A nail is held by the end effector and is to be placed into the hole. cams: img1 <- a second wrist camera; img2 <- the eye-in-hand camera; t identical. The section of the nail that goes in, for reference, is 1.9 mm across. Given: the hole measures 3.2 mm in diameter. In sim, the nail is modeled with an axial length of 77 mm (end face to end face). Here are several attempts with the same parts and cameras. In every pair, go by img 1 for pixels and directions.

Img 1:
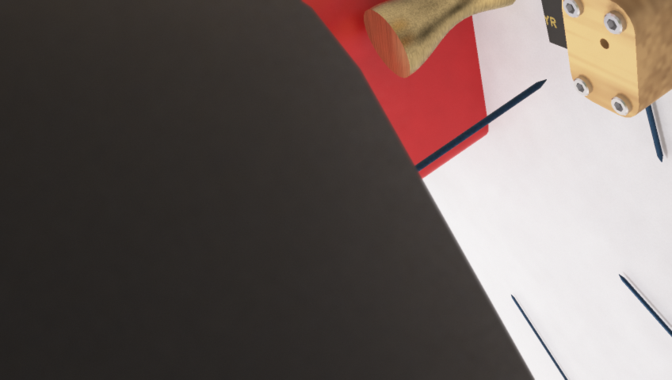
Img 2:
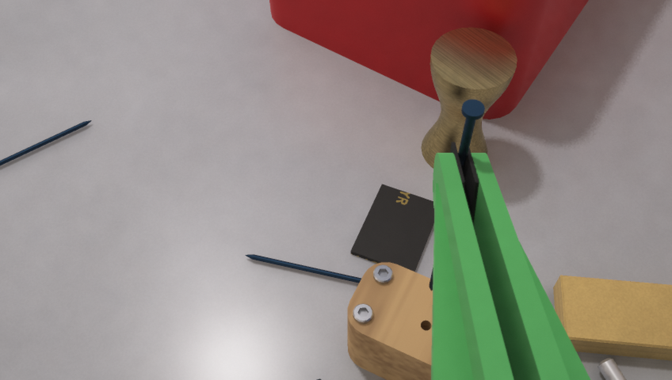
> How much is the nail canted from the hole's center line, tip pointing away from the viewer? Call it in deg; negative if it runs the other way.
0.0
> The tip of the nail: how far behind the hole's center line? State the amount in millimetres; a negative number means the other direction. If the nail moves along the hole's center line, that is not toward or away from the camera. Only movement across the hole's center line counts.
3
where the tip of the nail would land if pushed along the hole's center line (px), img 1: (597, 44)
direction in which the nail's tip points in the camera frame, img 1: [0.82, -0.55, 0.16]
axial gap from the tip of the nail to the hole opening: 18 mm

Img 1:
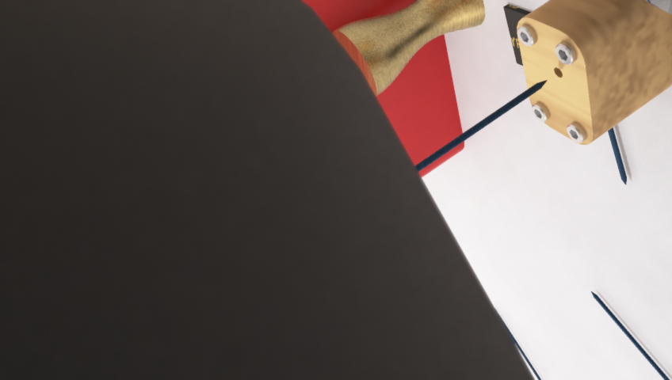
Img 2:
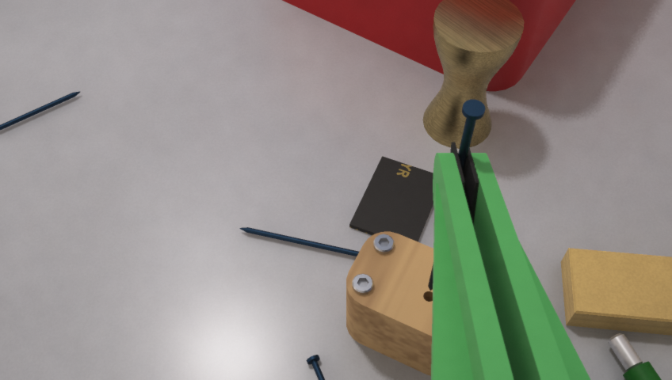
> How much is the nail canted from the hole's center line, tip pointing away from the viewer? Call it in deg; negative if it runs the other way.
0.0
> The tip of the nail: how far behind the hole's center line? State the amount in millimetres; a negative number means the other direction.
0
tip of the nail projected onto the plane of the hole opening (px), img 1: (558, 72)
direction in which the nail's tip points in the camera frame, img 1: [0.82, -0.55, 0.17]
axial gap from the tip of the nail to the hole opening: 4 mm

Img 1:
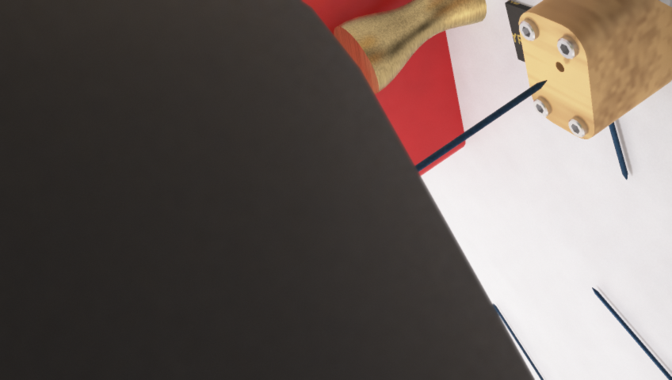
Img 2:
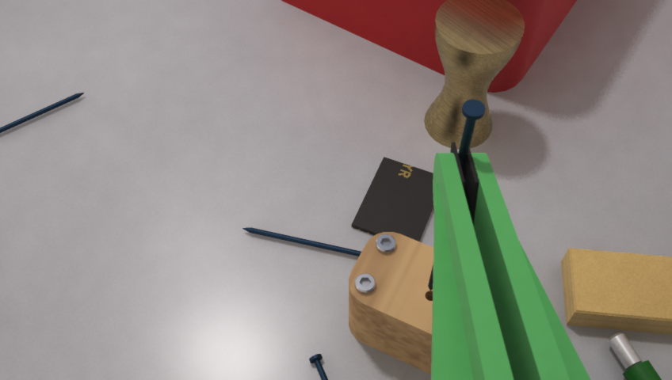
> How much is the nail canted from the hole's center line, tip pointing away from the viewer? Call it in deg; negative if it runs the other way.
0.0
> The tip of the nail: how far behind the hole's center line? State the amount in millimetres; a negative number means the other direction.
-1
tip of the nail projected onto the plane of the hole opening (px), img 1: (563, 69)
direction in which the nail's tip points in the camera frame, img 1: [0.82, -0.55, 0.17]
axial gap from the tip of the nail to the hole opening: 6 mm

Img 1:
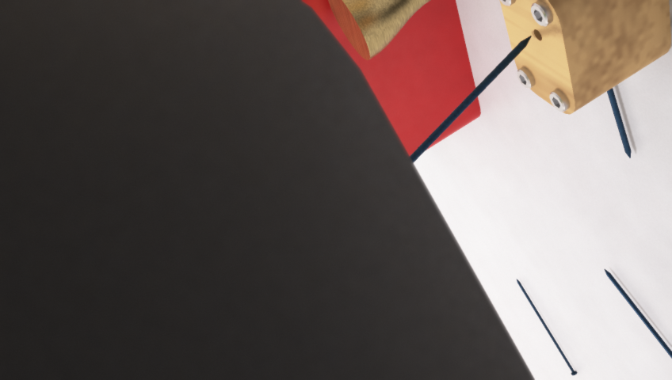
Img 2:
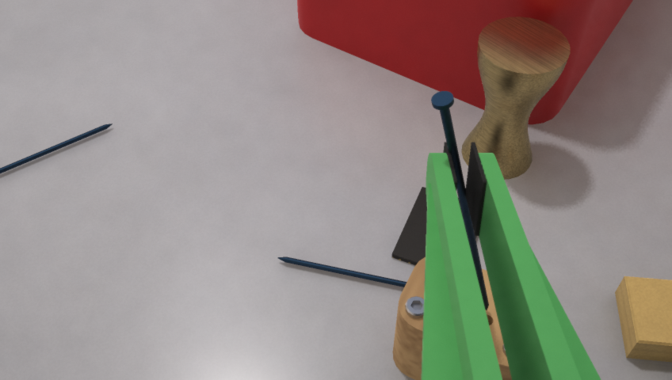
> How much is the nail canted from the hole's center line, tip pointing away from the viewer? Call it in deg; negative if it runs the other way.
-4.8
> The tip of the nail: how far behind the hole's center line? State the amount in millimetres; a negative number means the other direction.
3
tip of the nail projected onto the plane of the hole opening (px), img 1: (532, 35)
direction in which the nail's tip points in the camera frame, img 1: [0.69, -0.72, -0.03]
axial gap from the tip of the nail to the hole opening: 0 mm

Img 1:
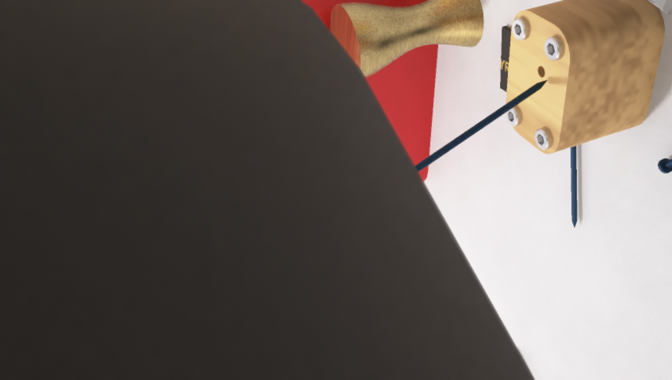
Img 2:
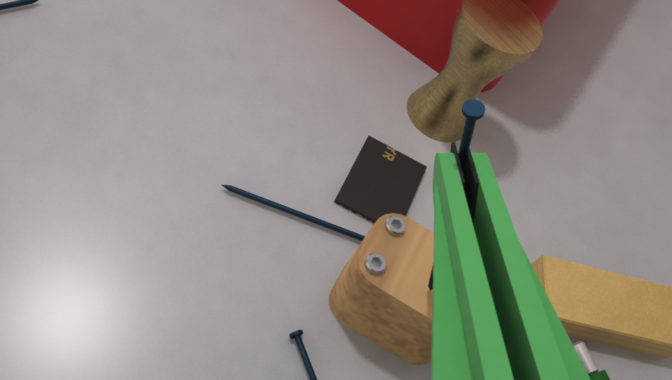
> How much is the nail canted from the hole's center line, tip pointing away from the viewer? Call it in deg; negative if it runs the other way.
-3.8
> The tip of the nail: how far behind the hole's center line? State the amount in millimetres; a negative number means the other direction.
-2
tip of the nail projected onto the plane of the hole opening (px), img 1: (547, 80)
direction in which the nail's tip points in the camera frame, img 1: [0.82, -0.55, 0.17]
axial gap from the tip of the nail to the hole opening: 0 mm

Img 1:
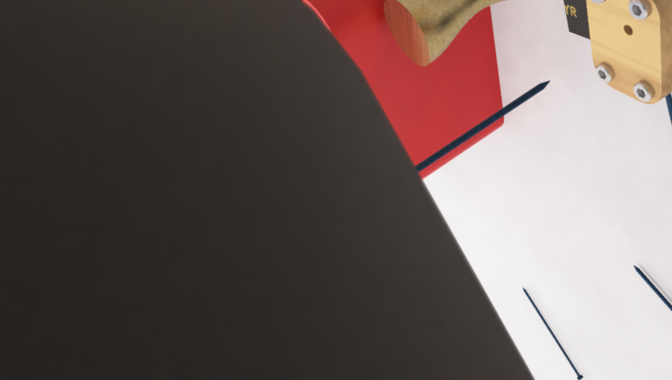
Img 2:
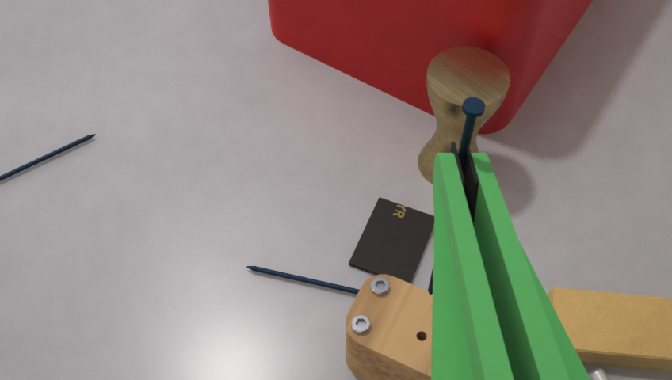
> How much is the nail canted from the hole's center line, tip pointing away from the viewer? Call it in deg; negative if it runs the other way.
-0.7
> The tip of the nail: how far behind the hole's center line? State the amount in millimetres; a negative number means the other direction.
1
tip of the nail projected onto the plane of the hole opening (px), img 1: (624, 30)
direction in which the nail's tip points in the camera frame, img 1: [0.83, -0.54, 0.14]
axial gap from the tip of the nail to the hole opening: 26 mm
